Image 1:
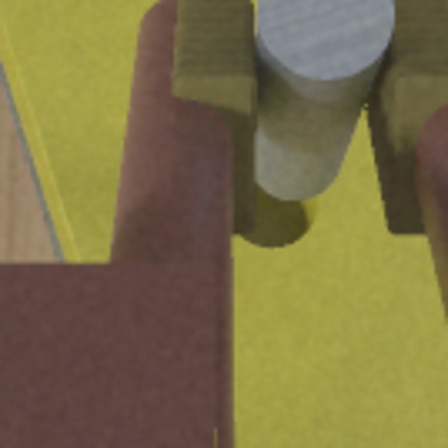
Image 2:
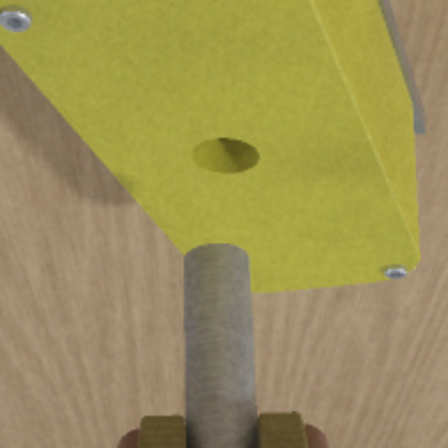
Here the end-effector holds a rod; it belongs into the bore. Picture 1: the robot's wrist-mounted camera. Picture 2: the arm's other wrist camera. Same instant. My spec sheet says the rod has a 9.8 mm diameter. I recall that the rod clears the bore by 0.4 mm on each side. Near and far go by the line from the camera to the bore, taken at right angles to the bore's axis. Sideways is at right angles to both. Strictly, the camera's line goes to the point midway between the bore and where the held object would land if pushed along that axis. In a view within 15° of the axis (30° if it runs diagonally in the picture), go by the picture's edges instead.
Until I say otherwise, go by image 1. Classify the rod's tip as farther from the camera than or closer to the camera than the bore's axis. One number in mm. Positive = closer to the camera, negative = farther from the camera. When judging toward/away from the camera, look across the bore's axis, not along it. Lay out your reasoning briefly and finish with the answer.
Image 1: tip at (294, 154), bore at (270, 202)
Image 2: tip at (216, 259), bore at (225, 156)
Let g be the gap along the axis, d the offset away from image 1's camera, and s the offset to the right in image 1
s ≈ 0.3 mm
In image 1 it looks 5.5 mm out along the axis: 0.26 g + 0.96 d = 5.5
In image 2 it looks 15.4 mm out along the axis: 0.86 g + 0.48 d - 0.19 s = 15.4
Solving: g = 17.4 mm, d = 1.0 mm
So: -1.0

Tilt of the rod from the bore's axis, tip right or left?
right

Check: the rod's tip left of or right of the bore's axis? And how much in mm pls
right, 0.3 mm

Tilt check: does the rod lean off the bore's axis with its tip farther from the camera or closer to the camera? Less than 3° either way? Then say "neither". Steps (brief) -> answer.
If it were straight, the rod would be seen about 17° from end-on
It's seen about 12° from end-on
Its rear end leans 17 - 12 = 5° closer to the camera, so its tip points farther from the camera
So: farther
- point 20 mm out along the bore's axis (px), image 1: (291, 153)
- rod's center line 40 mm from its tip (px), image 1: (318, 47)
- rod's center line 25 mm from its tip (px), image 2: (221, 419)
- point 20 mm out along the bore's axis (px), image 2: (219, 272)
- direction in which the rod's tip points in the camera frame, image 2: [-0.02, -0.85, 0.52]
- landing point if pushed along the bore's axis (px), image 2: (221, 158)
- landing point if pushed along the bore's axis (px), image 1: (276, 196)

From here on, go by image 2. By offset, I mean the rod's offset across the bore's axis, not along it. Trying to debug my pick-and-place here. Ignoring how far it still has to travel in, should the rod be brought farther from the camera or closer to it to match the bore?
Closer

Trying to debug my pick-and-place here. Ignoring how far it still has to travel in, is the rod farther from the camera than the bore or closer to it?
Farther
